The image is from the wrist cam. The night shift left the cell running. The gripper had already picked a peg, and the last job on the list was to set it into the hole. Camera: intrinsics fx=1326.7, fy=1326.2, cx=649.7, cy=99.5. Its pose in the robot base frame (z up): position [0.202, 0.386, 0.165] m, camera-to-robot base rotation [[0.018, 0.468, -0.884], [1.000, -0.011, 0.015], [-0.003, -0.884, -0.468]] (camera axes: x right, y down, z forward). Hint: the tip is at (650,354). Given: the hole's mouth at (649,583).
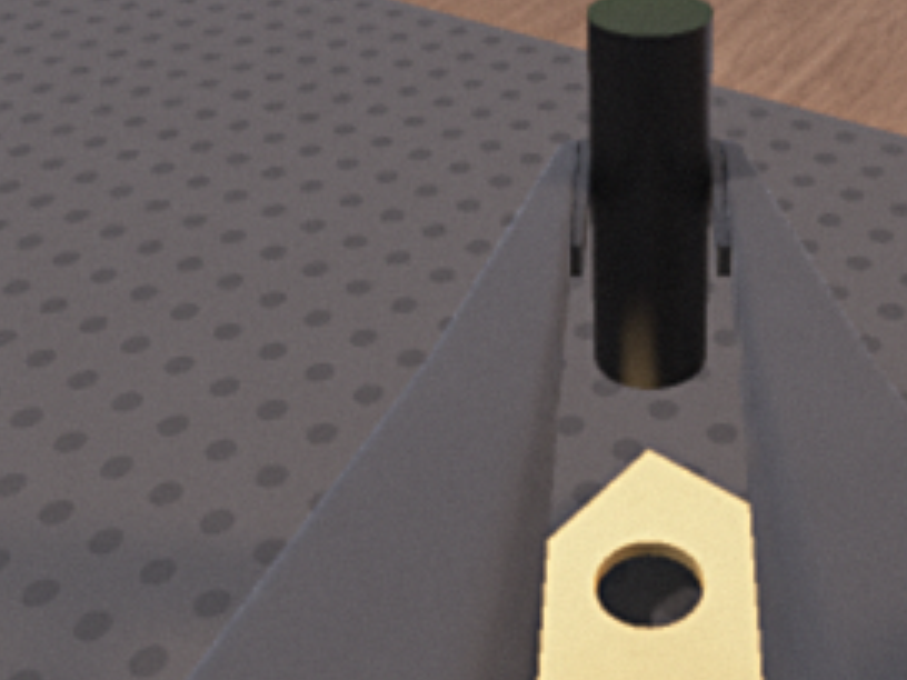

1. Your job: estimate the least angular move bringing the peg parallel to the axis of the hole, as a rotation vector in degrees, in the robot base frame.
[0, 3, 0]
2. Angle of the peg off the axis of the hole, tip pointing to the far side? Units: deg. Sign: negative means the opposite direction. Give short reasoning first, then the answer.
Tip at (650,354)
50 mm back along its center line: (650,17)
If it were straight, that would be at (648,25)
The difference has a component of 8.8 px to the far side
At about 3.42 px/mm, that's 8.8 / 3.42 = 2.6 mm
Its top leans asin(2.6 / 50) = 3° that way, so its tip points to the near side
Final answer: -3
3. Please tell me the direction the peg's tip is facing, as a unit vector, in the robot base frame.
[0.05, 0.00, -1.00]
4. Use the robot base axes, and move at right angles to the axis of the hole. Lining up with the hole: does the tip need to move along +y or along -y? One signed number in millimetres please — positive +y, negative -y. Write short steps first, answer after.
Move right ≈ -0.3 mm, along [0.01, 1.00, 0.00]
Move to the far side ≈ -6.8 mm, along [-1.00, 0.01, 0.00]
y: -0.3 × 1.0 + -6.8 × 0.01 = -0.4 mm
Final answer: -0.4
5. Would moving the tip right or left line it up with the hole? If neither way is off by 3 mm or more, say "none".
none
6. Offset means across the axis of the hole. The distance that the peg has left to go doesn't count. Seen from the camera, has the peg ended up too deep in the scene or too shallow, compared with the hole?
Too deep
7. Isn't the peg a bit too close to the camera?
No
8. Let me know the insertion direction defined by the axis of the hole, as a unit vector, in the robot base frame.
[0.00, 0.00, -1.00]
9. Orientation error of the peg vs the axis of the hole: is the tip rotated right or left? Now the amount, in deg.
0°
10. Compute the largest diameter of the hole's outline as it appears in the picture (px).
111 px
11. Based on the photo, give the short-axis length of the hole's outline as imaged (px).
88 px
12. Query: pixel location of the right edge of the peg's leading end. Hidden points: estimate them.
(706,354)
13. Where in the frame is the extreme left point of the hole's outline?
(593,583)
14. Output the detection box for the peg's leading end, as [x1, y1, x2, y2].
[594, 322, 706, 389]
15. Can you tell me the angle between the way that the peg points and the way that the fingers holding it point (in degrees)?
90°
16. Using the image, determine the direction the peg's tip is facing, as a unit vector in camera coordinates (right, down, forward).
[0.00, 0.91, 0.42]
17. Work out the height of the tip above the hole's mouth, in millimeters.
36.8 mm
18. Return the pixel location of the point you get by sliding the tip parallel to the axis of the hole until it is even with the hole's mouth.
(651,547)
